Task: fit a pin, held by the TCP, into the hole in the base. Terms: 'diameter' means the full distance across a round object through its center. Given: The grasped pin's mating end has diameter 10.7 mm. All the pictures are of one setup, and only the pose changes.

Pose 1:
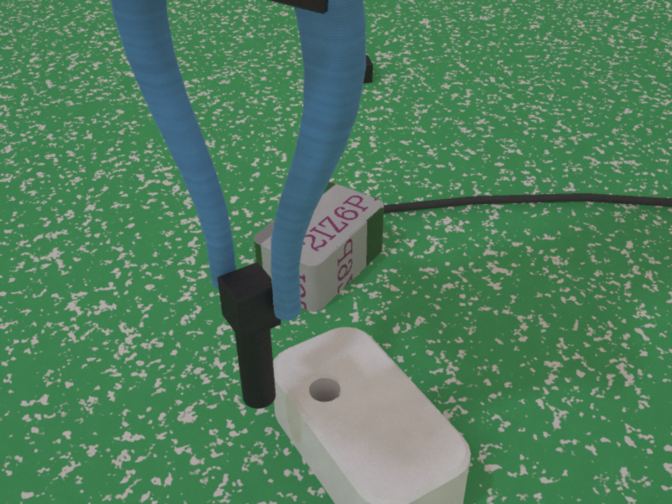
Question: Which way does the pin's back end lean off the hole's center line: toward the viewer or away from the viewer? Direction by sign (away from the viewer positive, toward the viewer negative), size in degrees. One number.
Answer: 0

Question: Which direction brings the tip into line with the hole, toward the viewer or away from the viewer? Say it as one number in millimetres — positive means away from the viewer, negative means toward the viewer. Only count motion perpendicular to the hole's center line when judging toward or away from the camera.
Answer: +11.6

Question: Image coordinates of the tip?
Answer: (259, 395)

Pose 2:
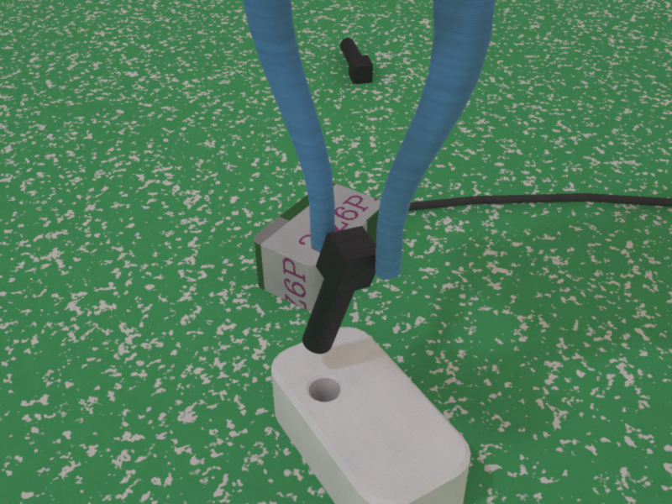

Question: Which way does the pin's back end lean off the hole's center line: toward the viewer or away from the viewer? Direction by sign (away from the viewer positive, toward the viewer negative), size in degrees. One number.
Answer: -7

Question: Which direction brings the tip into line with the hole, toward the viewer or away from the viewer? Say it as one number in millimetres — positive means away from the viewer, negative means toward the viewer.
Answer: -9.7

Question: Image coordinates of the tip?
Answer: (317, 341)

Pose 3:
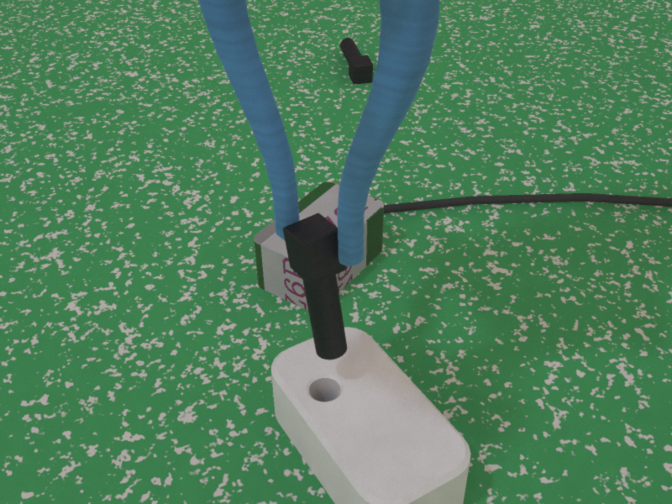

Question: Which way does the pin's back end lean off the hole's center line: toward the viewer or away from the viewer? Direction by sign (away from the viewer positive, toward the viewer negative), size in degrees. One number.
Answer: +4

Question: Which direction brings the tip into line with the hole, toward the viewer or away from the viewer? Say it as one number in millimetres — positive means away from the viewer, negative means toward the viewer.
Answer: -3.6

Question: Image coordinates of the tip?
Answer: (331, 349)

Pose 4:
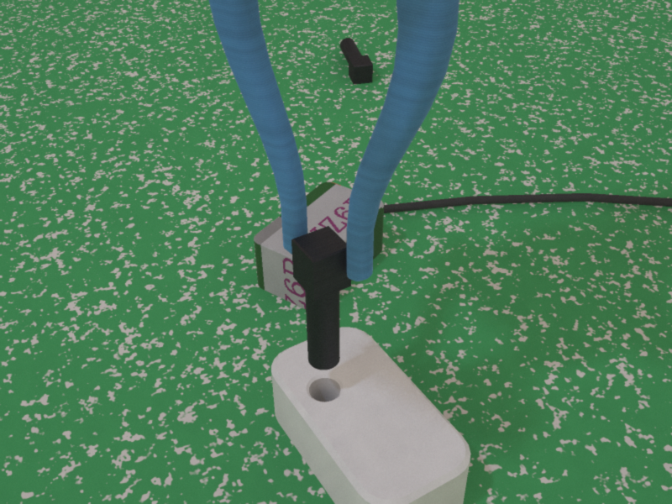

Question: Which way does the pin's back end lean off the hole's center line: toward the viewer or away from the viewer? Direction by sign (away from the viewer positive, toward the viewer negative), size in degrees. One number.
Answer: 0

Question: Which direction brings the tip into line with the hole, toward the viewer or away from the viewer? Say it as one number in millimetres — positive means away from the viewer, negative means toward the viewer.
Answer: 0.0

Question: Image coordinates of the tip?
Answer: (323, 358)

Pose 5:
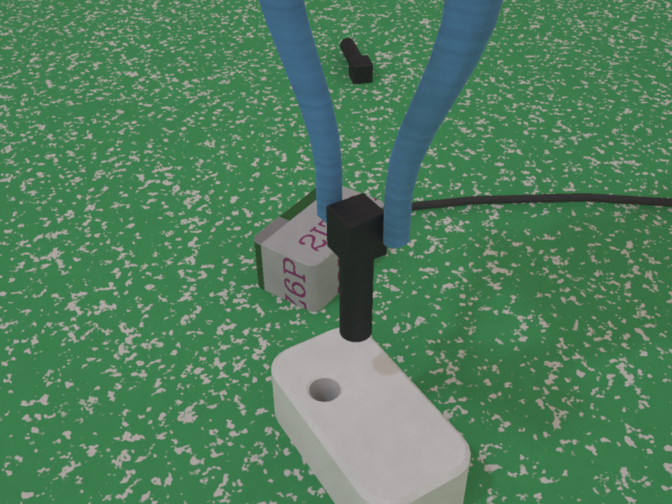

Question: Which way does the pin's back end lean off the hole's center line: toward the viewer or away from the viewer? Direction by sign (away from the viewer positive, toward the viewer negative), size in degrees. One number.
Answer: 0

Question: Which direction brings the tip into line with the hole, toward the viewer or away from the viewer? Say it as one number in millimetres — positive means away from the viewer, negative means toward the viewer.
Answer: -2.3

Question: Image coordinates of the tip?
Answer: (355, 330)

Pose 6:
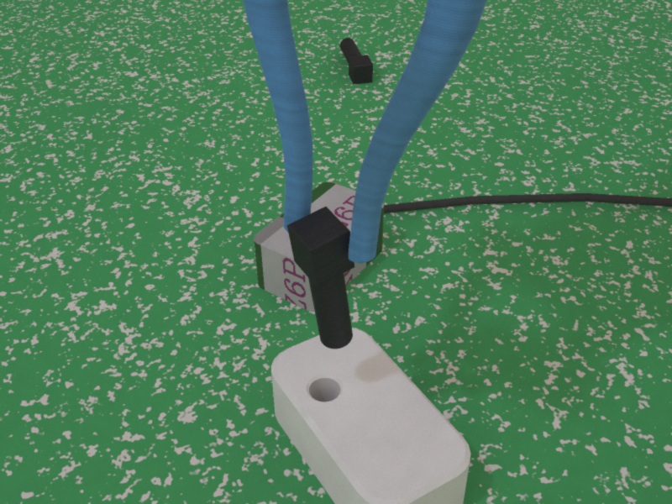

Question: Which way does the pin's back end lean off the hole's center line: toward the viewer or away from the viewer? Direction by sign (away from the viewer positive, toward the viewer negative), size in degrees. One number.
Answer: -7

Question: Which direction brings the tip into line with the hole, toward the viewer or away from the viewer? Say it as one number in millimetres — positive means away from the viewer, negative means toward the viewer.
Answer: +1.3

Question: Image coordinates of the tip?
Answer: (336, 335)

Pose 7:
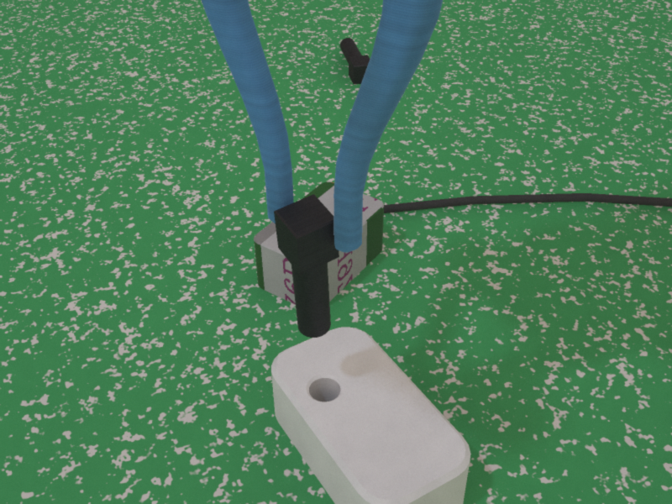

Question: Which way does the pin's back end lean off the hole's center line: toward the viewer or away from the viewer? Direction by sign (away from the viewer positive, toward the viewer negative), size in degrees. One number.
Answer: -8

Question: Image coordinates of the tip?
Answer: (314, 324)

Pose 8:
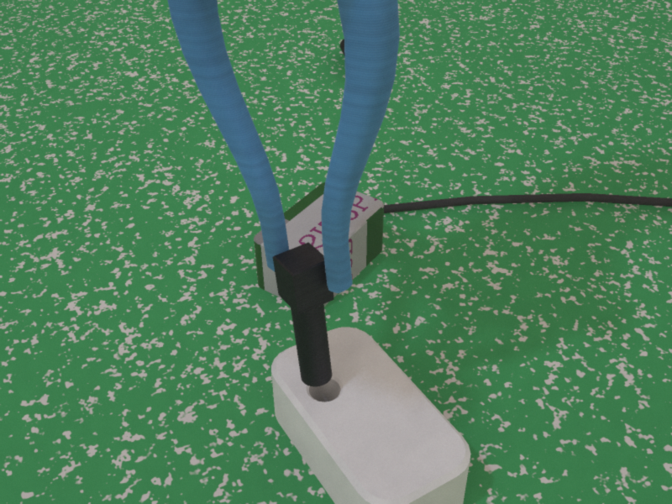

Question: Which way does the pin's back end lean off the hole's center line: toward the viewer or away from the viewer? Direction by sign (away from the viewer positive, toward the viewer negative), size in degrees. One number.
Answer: +5

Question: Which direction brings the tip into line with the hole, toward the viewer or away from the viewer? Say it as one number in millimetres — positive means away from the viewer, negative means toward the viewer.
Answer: +0.3

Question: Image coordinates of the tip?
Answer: (316, 375)
